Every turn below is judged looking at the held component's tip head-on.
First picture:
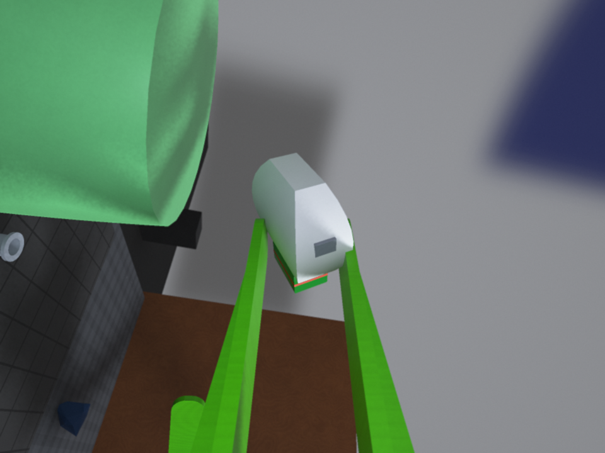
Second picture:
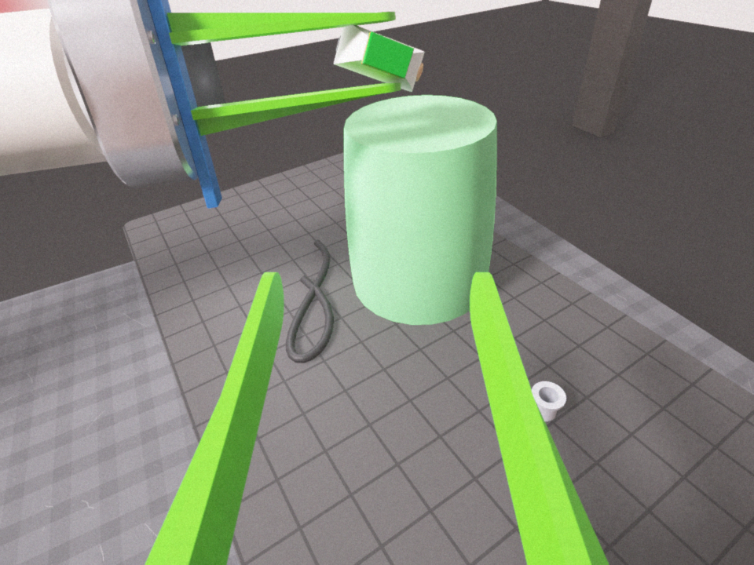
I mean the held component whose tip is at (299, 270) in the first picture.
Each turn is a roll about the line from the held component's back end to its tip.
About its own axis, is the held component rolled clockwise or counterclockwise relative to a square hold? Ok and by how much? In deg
24° clockwise
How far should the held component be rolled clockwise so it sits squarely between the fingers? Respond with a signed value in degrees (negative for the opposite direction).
-24
